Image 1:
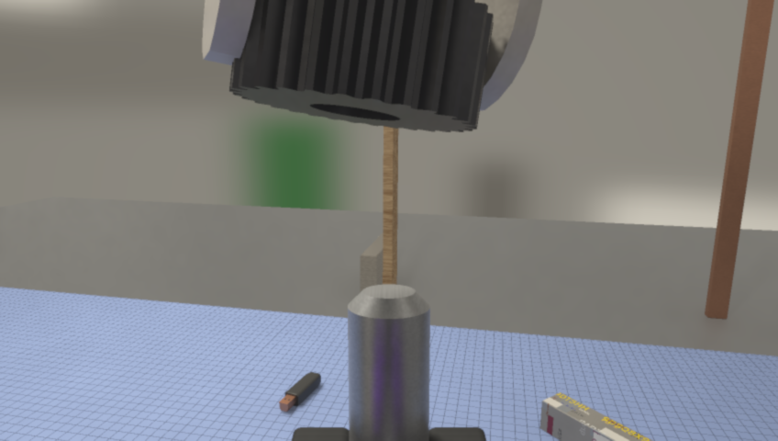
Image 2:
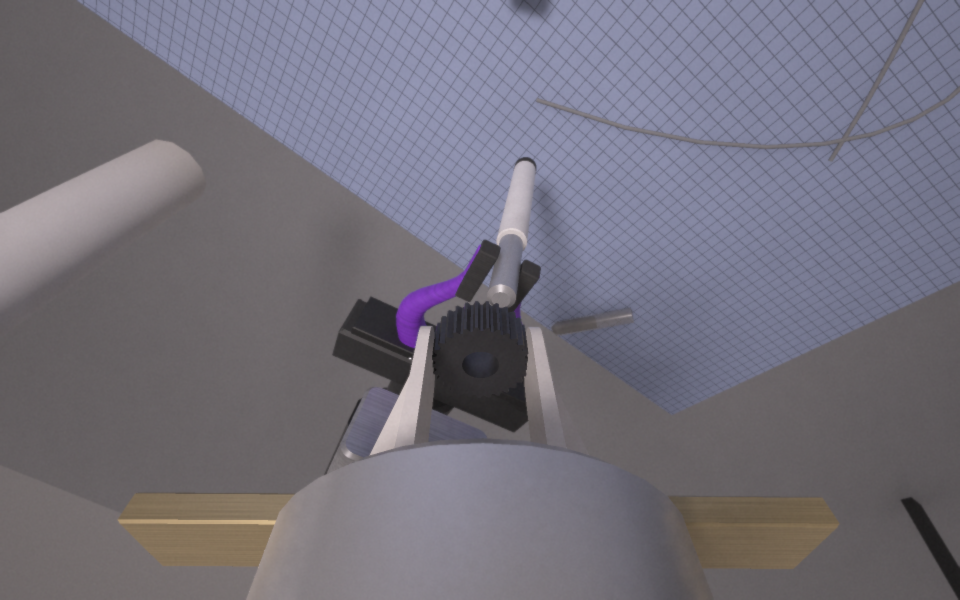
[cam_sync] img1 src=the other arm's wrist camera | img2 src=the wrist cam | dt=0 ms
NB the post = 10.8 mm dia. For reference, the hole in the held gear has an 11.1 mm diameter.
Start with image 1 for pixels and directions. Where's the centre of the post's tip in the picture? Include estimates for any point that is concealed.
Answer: x=389, y=291
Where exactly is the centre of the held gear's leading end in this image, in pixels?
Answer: x=355, y=112
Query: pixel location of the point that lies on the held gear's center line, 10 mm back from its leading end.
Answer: x=366, y=28
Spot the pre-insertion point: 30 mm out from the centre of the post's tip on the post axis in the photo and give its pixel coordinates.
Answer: x=389, y=50
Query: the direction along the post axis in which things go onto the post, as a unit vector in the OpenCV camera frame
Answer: [0.00, 0.99, 0.13]
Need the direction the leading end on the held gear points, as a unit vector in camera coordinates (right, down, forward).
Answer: [-0.14, 0.99, 0.09]
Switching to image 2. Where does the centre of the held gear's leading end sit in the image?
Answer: x=480, y=337
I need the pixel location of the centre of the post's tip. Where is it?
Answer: x=500, y=299
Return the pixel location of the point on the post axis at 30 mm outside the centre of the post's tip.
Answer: x=490, y=356
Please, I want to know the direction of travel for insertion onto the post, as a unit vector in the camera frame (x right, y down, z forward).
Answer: [0.15, -0.58, 0.80]
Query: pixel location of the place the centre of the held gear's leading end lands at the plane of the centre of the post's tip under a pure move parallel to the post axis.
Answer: x=489, y=297
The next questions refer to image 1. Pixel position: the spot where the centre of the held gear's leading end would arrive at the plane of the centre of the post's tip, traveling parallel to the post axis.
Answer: x=356, y=293
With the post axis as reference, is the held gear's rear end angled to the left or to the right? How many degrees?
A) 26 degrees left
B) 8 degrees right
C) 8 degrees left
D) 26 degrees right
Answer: B
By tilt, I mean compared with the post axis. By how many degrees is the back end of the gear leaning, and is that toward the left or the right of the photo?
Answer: 8°, toward the right.
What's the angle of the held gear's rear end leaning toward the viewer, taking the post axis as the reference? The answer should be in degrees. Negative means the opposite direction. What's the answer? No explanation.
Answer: -2
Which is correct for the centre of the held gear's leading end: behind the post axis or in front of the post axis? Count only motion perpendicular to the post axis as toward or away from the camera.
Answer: In front
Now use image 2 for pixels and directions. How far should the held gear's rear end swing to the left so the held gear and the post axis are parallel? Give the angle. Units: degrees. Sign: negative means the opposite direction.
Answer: 8
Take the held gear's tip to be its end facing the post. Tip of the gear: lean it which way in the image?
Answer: Right
